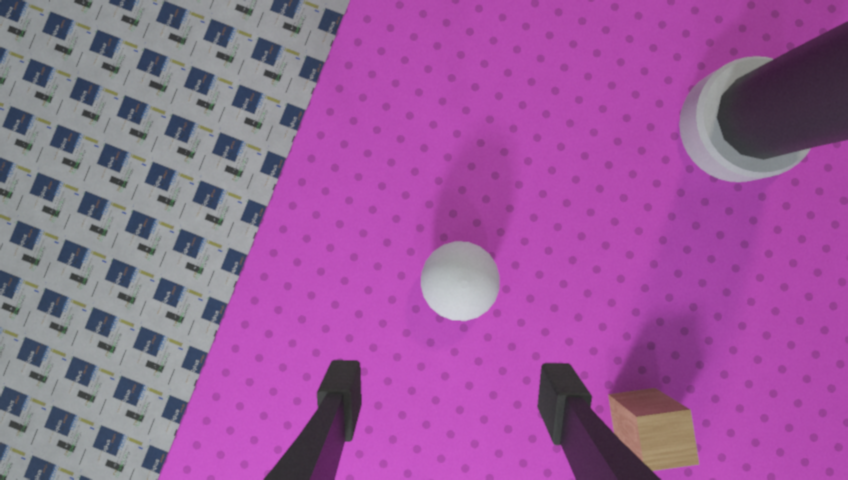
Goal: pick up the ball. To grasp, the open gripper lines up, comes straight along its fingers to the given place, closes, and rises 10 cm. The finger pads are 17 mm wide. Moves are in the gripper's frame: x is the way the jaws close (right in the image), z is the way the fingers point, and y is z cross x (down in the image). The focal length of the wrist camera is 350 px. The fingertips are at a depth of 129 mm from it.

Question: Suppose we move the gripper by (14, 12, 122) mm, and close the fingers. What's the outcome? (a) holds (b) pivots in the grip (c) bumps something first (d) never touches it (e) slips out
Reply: a
